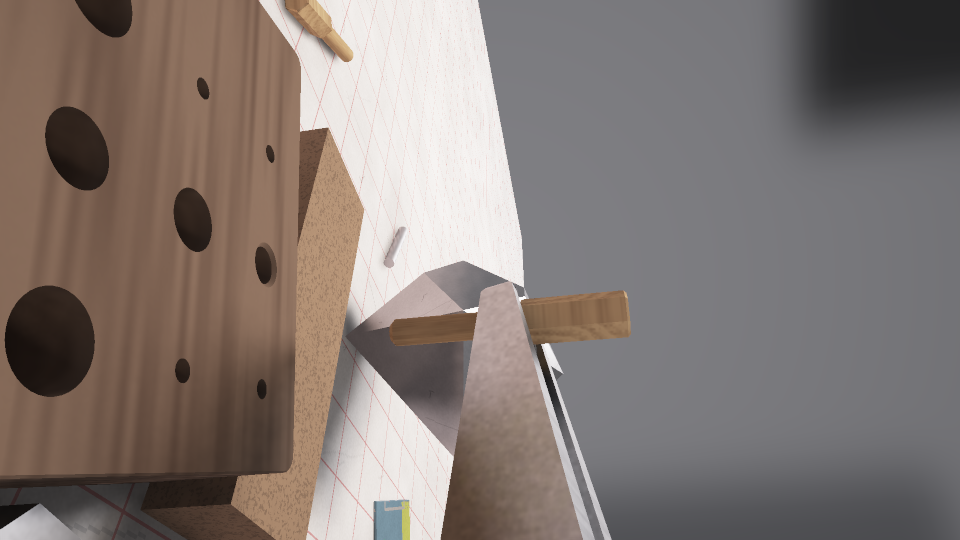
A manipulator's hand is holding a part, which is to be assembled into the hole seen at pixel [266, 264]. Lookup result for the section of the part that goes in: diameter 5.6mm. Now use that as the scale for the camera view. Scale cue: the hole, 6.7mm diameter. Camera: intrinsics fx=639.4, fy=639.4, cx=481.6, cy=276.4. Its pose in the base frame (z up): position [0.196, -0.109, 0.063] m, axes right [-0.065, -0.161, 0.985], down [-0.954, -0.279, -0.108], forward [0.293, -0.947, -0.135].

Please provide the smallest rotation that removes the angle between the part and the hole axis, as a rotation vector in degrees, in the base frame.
[2, 1, 0]

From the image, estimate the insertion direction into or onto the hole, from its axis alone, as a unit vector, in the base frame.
[0.00, 0.00, -1.00]

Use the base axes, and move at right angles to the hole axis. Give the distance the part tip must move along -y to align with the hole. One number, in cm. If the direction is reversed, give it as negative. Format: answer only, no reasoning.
-2.59

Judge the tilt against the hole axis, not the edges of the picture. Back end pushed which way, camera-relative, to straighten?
Away from the camera.

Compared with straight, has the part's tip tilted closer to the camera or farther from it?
Farther from the camera.

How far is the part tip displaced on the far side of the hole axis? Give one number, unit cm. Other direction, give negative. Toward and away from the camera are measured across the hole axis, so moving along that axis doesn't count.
+2.24

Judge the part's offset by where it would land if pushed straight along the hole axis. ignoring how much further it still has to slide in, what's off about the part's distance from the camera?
it's too far

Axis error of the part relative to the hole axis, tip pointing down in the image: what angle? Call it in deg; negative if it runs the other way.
-0.7

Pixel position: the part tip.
(392, 333)

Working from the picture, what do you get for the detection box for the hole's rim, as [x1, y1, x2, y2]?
[257, 246, 275, 283]

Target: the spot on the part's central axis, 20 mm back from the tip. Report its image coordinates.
(486, 325)

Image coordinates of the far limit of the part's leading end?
(394, 332)

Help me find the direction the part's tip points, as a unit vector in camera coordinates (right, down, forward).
[-0.98, 0.10, 0.18]

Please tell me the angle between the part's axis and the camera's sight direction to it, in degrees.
71.5

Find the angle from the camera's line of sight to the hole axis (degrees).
63.8

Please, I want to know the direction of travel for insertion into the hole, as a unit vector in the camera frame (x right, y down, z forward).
[-0.98, 0.11, 0.14]

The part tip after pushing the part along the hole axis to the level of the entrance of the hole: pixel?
(323, 339)

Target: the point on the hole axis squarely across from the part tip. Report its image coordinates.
(347, 255)
